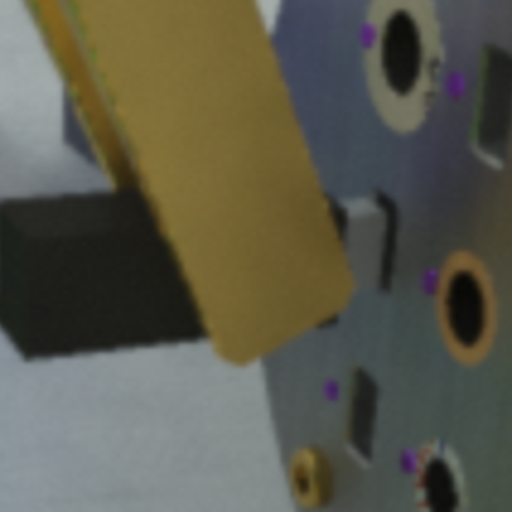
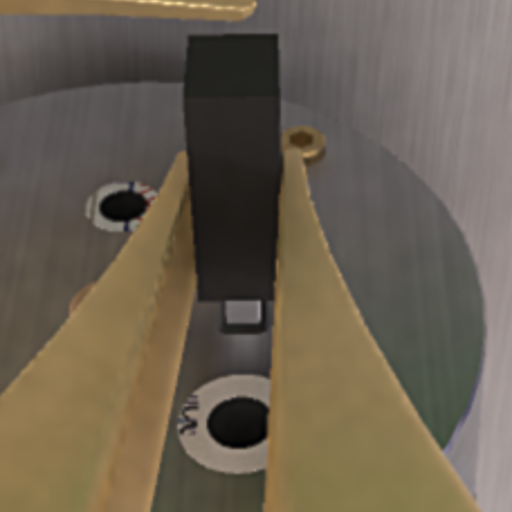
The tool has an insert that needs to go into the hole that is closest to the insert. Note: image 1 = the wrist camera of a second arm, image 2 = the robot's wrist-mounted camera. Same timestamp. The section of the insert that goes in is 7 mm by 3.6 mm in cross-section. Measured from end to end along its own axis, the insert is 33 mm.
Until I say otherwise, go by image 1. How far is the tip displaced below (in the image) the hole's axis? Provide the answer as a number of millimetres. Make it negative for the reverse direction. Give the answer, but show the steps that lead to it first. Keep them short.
Tip at [373, 243], hole at [380, 243]
Gap along the axis ≈ 0.6 mm
Pushed straight in, it lands at [380, 243]
Its miss has a component of 0.0 px toward the bottom of the picture
Scale that way ≈ 11.74 px/mm
Offset = 0.0 / 11.74 = 0.0 mm
Final answer: 0.0
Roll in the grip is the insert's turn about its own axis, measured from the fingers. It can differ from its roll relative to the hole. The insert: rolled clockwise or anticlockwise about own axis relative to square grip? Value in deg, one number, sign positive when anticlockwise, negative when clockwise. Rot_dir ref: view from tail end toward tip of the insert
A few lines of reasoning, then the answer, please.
Across its tip, its midline runs from [369, 281] to [378, 204]
Square in the fingers, that would run from [369, 281] to [378, 204]
So it's rolled about 0°
Final answer: 0
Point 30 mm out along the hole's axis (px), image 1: [47, 276]
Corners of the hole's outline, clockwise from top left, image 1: [372, 189], [397, 207], [387, 296], [363, 276]
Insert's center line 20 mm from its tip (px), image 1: [156, 265]
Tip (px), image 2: [244, 301]
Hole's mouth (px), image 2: [244, 305]
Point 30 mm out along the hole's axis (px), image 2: [233, 91]
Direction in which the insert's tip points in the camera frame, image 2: [0.00, 0.81, 0.59]
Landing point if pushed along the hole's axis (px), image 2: [244, 305]
